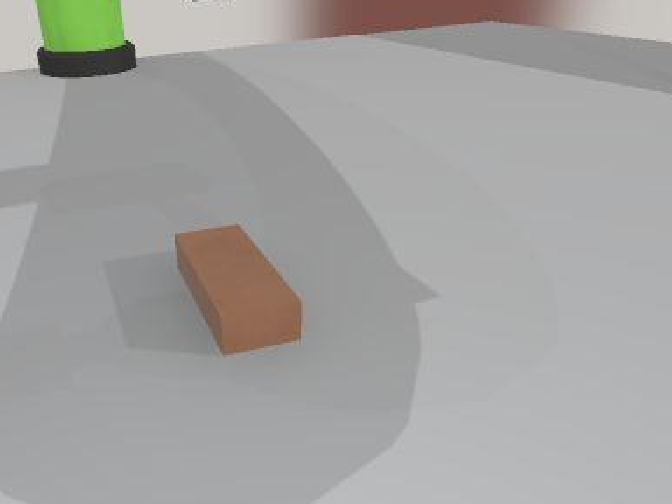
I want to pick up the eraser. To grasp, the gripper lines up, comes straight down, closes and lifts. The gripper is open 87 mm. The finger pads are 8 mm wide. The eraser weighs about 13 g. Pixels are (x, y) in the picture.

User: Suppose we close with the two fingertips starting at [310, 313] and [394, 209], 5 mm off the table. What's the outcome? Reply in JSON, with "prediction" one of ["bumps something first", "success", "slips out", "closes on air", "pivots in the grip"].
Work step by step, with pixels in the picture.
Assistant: Way in: a finger hits the eraser at [284, 304].
Answer: {"prediction": "bumps something first"}
